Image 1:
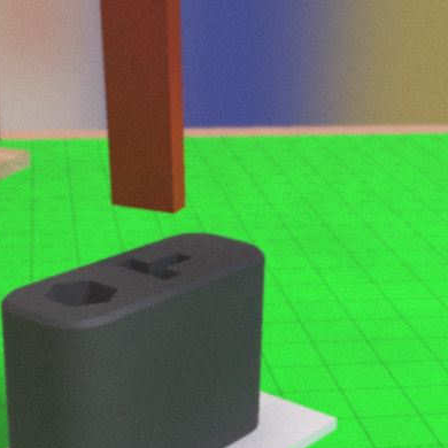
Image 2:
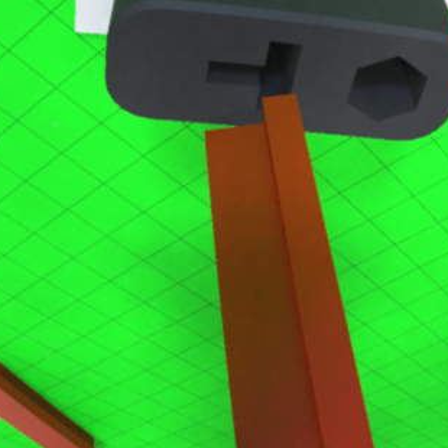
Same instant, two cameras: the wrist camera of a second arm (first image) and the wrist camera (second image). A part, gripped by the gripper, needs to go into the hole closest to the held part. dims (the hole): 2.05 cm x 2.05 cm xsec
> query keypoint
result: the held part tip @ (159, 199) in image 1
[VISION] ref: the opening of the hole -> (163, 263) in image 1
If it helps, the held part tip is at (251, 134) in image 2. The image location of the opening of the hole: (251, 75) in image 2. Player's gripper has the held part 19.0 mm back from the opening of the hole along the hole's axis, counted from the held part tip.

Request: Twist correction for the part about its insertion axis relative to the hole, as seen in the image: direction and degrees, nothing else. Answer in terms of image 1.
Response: clockwise 12.9°
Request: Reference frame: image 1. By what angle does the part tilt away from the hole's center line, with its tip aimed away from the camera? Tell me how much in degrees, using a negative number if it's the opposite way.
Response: 2.6
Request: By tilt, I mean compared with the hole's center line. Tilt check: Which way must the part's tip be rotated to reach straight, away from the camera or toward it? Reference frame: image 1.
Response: The tip must be rotated 2.6° toward the camera.
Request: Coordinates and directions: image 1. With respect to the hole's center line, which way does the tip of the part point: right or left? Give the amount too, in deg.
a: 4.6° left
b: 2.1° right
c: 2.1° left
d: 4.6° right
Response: b
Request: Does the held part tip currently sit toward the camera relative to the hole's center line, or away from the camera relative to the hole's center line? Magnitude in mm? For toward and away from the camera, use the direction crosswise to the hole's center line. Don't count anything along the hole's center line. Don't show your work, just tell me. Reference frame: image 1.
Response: away, 2 mm
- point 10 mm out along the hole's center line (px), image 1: (163, 230)
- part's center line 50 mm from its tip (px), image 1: (152, 20)
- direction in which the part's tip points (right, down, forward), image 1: [0.02, 0.91, 0.42]
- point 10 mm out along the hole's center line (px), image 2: (252, 102)
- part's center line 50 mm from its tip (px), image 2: (281, 327)
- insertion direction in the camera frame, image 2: [-0.09, -0.74, 0.66]
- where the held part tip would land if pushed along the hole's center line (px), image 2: (248, 81)
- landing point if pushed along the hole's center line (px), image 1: (159, 261)
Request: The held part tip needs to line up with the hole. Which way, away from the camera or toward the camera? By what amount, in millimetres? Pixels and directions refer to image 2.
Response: toward, 2 mm
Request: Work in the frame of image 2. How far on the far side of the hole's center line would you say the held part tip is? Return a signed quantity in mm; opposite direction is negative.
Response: 2
